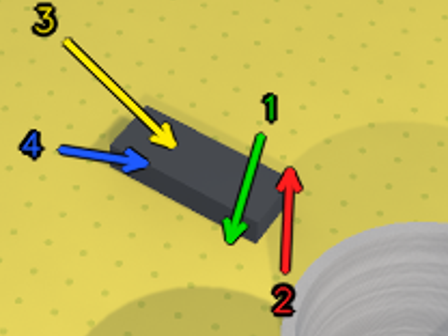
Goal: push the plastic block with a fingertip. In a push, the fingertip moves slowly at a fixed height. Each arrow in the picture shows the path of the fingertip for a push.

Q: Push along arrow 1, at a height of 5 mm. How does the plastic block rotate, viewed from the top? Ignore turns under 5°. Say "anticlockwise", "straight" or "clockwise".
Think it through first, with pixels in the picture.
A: The push goes from (261, 136) to (230, 239).
In the picture, it goes mostly down.
The center of mass is at (199, 172).
The push's line passes right of the center of mass.
Pushing down, right of the center of mass, turns it clockwise.
Answer: clockwise
